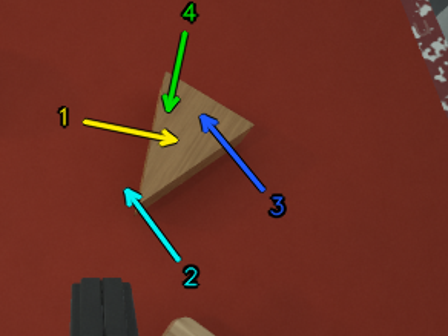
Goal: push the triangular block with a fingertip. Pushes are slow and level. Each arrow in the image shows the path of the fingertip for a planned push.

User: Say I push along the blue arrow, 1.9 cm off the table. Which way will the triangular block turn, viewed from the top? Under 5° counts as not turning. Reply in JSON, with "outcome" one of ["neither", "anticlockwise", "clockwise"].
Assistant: {"outcome": "anticlockwise"}
